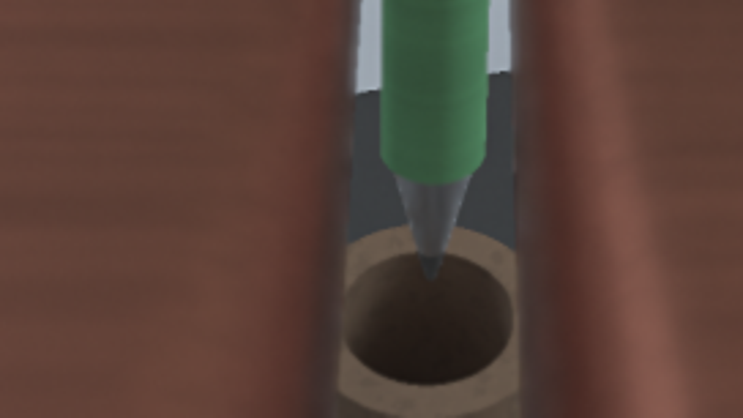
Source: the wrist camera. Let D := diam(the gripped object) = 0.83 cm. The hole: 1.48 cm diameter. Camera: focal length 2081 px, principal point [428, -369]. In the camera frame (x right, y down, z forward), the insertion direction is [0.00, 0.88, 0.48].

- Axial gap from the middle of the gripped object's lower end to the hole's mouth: 0.0070 m

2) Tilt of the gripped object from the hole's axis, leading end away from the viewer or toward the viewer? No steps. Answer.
Toward

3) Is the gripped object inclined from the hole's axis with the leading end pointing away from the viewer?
No
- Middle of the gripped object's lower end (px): [430, 277]

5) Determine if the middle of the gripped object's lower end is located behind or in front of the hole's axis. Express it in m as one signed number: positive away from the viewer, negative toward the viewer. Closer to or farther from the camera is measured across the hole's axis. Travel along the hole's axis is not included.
-0.0024

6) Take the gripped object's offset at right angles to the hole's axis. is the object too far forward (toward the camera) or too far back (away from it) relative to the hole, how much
too far forward, 2.4 mm
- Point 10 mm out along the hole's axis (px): [426, 228]
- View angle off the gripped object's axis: 47 degrees
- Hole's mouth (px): [426, 316]
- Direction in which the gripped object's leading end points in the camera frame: [-0.01, 0.90, 0.44]
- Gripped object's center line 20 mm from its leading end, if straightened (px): [431, 88]
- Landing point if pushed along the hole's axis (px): [430, 338]
